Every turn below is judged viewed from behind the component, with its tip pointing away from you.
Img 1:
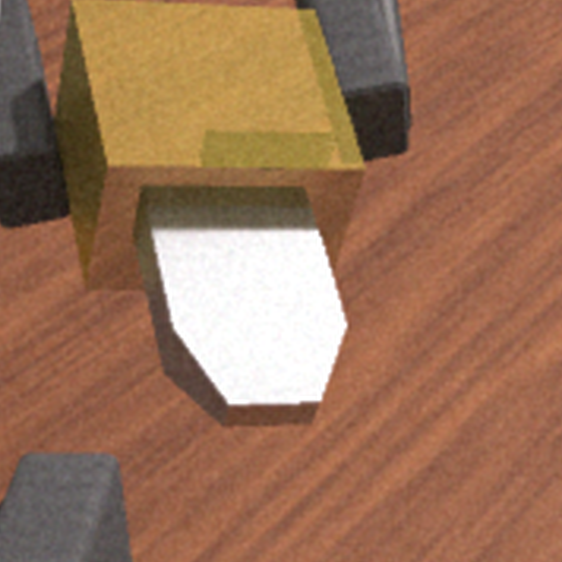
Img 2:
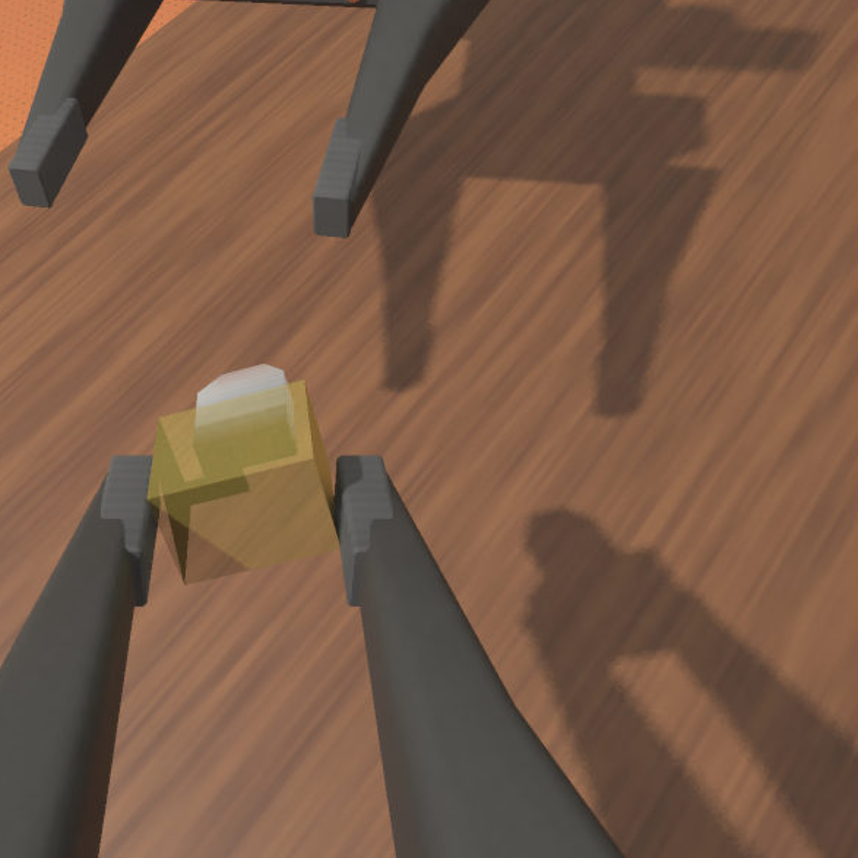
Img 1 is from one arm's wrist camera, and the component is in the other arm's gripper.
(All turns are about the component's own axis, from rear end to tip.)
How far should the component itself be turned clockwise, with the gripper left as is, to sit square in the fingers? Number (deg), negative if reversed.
17

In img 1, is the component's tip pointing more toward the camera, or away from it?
toward
